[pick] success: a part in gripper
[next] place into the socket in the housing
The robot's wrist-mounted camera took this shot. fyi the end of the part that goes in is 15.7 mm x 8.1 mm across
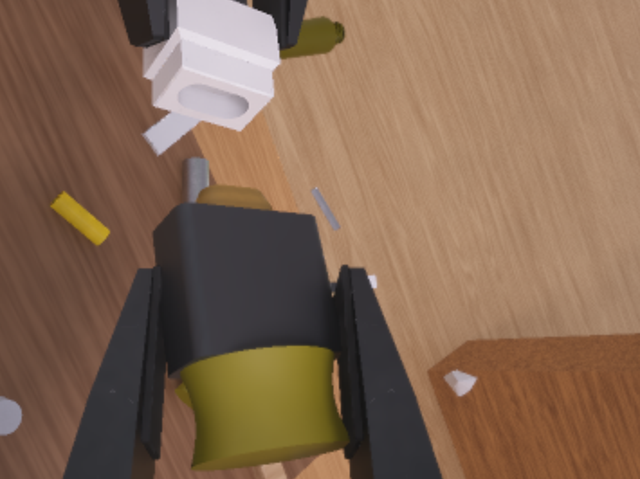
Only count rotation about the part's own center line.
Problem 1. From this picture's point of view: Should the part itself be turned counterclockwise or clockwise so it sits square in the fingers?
counterclockwise

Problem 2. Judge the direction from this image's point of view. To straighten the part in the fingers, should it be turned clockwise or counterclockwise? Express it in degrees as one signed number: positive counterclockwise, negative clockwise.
+29

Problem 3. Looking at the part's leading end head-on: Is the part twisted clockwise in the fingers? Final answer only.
no

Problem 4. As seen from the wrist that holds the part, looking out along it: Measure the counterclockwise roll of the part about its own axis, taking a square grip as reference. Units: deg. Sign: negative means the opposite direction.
-29
